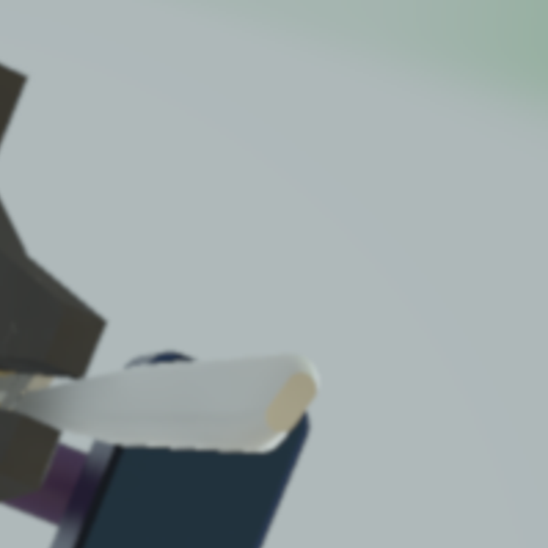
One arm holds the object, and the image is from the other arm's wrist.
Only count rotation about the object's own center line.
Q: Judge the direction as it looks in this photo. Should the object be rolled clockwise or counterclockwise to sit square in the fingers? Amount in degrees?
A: counterclockwise, 15°
